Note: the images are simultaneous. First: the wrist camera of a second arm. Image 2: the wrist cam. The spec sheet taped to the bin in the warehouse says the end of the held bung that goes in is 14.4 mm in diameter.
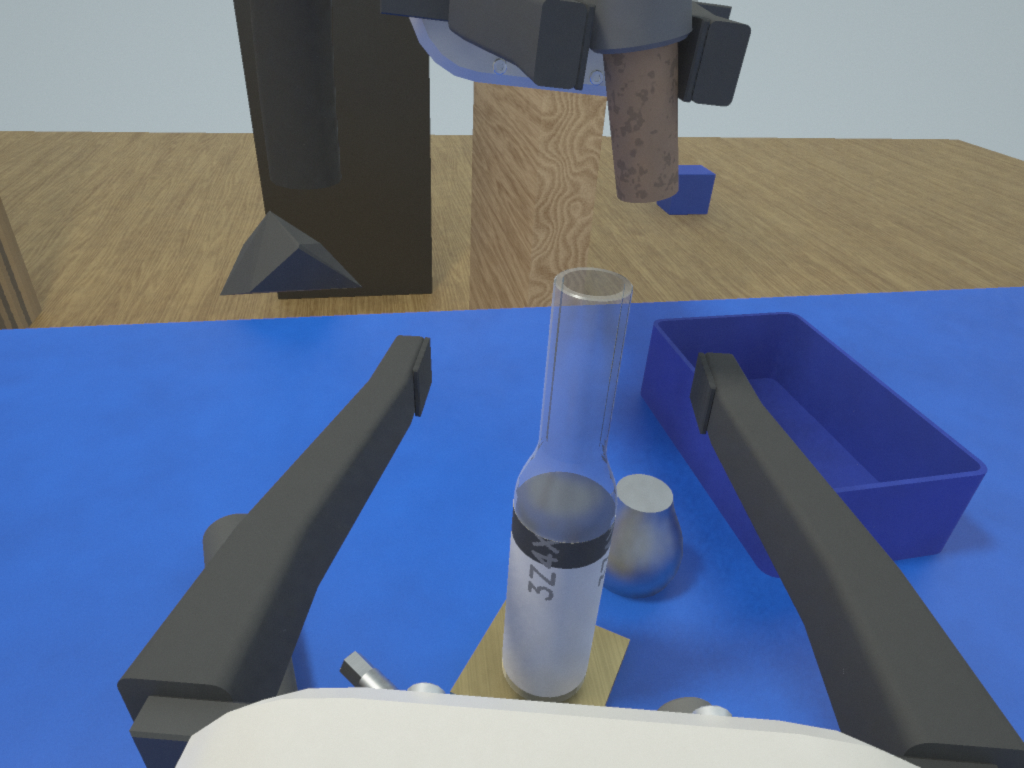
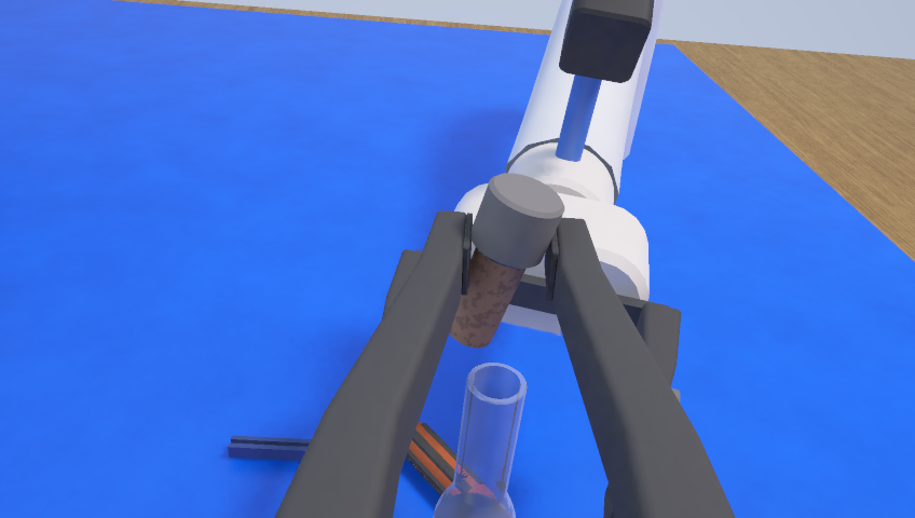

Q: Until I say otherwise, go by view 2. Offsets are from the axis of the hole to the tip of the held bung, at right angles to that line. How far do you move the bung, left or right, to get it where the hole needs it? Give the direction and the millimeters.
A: 10.0 mm right
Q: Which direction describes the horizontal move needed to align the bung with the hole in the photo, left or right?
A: Right
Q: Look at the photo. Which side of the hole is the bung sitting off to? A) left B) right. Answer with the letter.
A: A
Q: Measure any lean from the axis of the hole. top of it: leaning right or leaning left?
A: right
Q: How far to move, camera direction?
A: 3.5 mm away from the camera.
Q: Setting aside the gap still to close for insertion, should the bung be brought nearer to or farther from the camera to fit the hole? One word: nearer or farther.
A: farther
